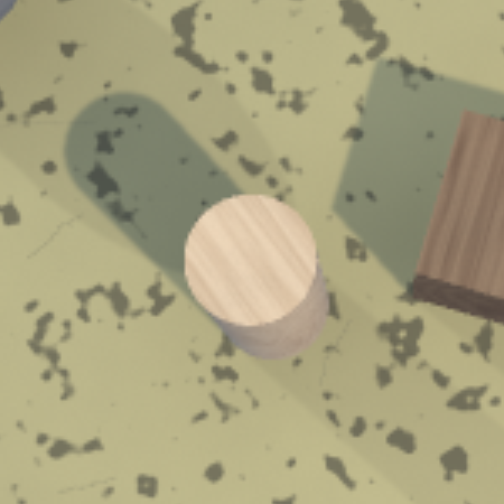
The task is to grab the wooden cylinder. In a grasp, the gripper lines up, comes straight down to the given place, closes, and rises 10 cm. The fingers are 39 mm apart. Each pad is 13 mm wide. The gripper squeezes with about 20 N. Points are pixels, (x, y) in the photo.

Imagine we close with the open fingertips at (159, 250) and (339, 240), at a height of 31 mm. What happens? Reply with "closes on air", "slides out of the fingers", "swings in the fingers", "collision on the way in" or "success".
success
